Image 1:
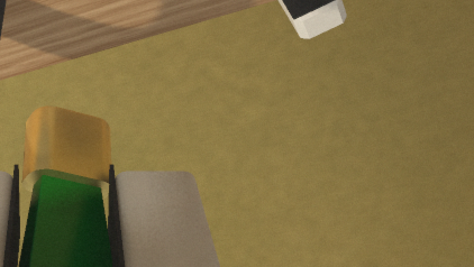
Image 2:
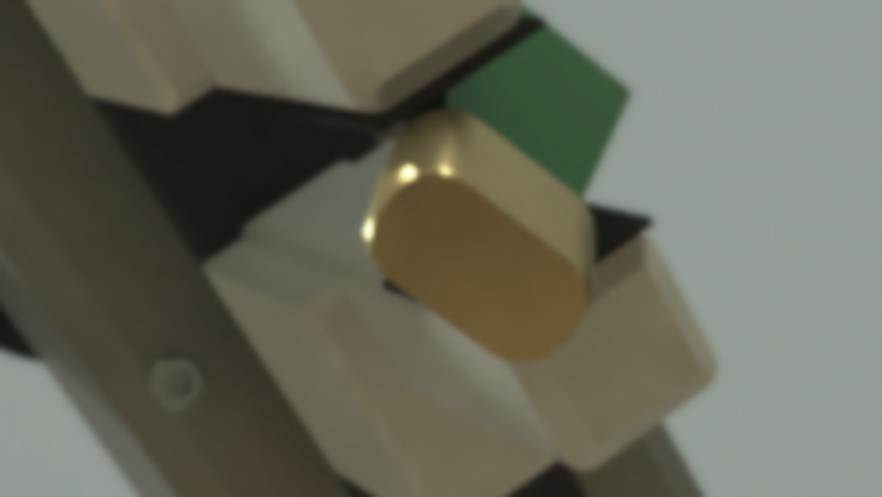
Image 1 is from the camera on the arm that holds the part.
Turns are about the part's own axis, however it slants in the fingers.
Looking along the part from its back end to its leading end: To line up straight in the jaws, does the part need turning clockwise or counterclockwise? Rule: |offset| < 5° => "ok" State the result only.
Counterclockwise
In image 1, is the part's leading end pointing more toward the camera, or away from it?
Away
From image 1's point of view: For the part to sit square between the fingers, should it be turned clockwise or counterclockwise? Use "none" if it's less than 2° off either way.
Counterclockwise
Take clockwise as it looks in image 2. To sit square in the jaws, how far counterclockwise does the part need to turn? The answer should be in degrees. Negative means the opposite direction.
-24
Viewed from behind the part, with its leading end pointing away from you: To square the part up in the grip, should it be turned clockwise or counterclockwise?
Counterclockwise
